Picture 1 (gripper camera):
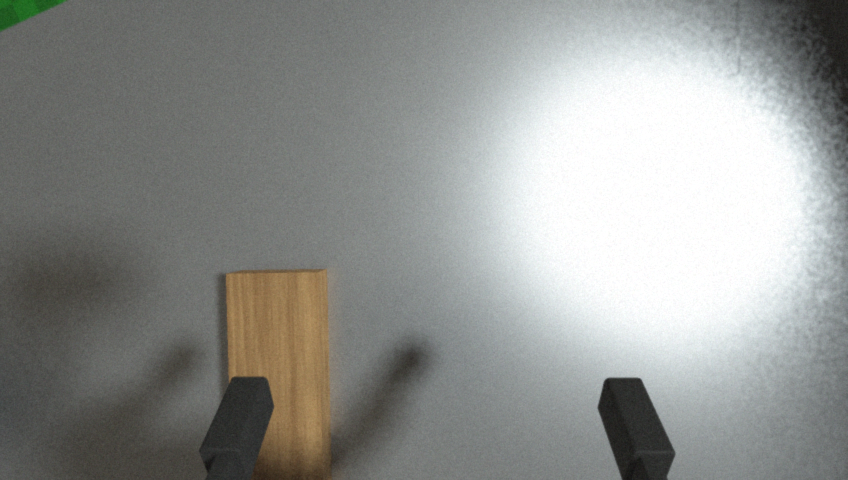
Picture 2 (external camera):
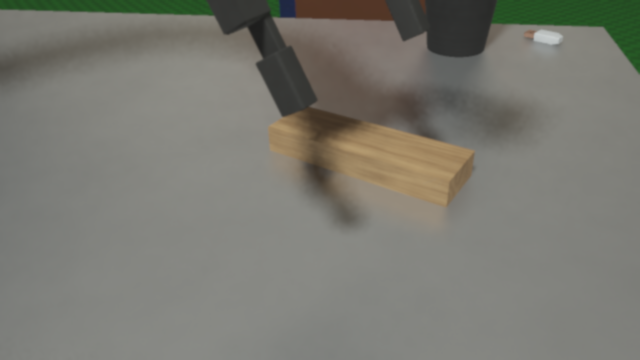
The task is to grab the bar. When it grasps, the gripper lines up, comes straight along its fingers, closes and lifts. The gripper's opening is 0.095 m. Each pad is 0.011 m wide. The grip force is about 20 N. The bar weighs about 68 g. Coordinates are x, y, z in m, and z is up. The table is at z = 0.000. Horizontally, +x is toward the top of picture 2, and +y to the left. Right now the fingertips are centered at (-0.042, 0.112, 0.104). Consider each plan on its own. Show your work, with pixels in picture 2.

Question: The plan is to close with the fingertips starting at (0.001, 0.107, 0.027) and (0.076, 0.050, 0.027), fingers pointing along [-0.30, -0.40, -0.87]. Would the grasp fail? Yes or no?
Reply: Open fingertips: (367, 160) and (438, 104)
Their height above the table: 0.027 m
Way in: clear.
Between the pads: nothing. They close 0.006 m short of it.
Answer: Yes

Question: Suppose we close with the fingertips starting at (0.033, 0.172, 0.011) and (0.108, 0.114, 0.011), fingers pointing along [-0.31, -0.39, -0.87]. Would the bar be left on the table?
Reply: Open fingertips: (267, 158) and (348, 108)
Their height above the table: 0.011 m
Way in: clear.
The fingers overlap it by 0.013 m from their tips.
Width at the pads: 0.042 m
Once gripped, the pads press on it head-on.
Weight: about 68 g
Center of mass: (366, 150)
The pads can hold that.
Answer: No

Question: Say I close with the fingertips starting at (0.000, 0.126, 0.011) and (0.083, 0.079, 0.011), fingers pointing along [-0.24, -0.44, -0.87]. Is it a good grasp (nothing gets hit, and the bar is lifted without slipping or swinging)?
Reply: Open fingertips: (337, 184) and (396, 121)
Their height above the table: 0.011 m
Way in: clear.
The fingers overlap it by 0.013 m from their tips.
Width at the pads: 0.043 m
Once gripped, the pads press on it about 5° from head-on.
Weight: about 68 g
Center of mass: (366, 150)
The pads can hold that.
Answer: Yes

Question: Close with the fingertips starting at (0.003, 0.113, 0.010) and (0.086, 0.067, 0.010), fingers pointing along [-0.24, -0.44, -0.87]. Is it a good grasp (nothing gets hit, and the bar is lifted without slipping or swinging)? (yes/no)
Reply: Open fingertips: (357, 181) and (412, 120)
Their height above the table: 0.010 m
Way in: clear.
The fingers overlap it by 0.013 m from their tips.
Width at the pads: 0.041 m
Once gripped, the pads press on it head-on.
Weight: about 68 g
Center of mass: (366, 150)
The pads can hold that.
Answer: yes

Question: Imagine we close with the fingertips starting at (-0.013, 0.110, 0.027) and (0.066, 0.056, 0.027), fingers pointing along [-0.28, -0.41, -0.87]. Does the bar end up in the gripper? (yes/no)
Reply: Open fingertips: (364, 171) and (433, 110)
Their height above the table: 0.027 m
Way in: clear.
Between the pads: nothing. They close 0.006 m short of it.
Answer: no

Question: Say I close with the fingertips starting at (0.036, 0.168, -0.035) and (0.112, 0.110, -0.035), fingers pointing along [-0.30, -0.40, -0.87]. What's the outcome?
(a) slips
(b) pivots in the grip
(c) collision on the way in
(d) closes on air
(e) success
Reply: Open fingertips: (278, 209) and (352, 155)
Their height above the table: -0.035 m
Way in: a finger hits the table at (326, 109).
Answer: c
